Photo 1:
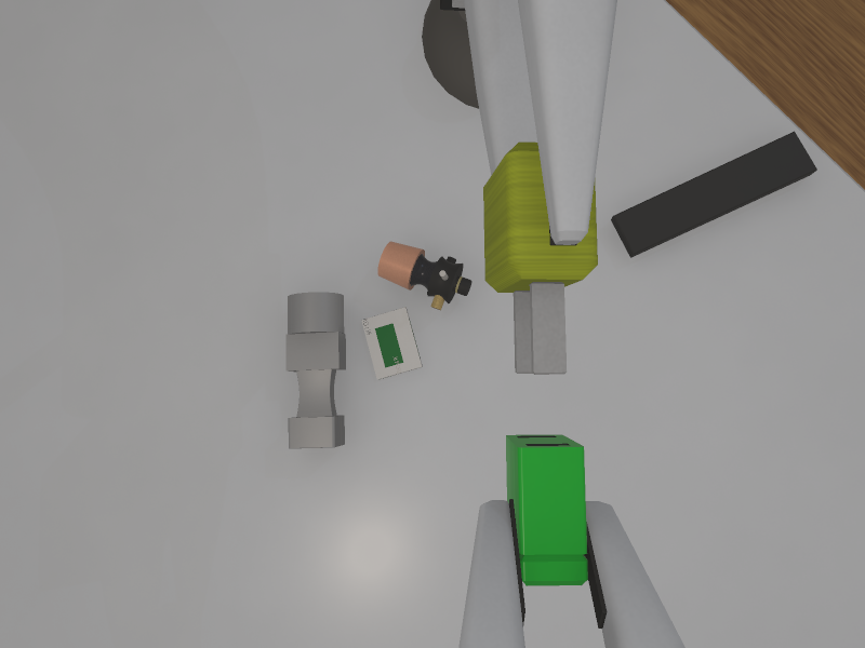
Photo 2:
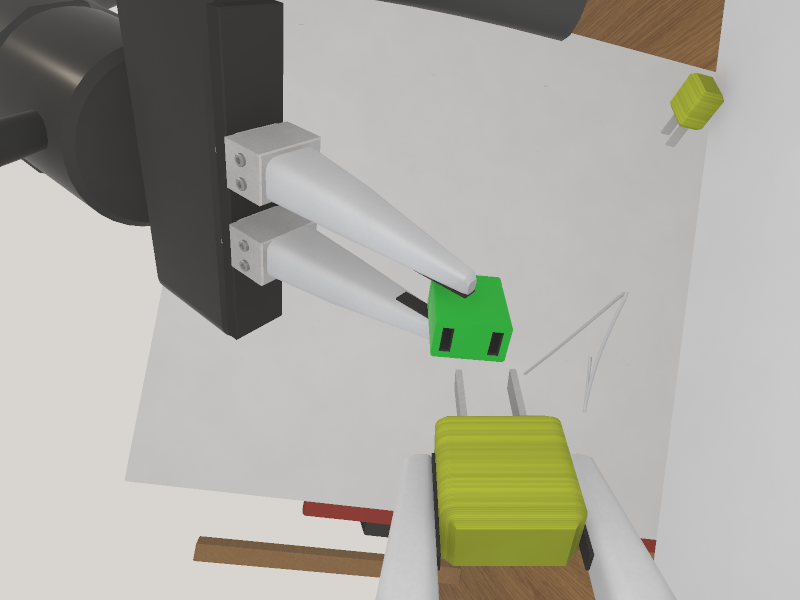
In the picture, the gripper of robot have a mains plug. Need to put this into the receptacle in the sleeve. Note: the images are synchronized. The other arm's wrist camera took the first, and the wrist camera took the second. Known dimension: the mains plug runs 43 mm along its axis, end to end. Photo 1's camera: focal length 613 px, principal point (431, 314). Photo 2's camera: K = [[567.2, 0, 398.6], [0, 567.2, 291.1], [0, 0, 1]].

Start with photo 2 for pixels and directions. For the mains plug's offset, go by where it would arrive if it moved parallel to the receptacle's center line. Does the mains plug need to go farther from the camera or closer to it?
Closer to the camera, by 0.8 mm.
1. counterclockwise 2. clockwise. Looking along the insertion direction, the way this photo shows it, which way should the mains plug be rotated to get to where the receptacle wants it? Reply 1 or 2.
2
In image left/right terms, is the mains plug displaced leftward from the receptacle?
No
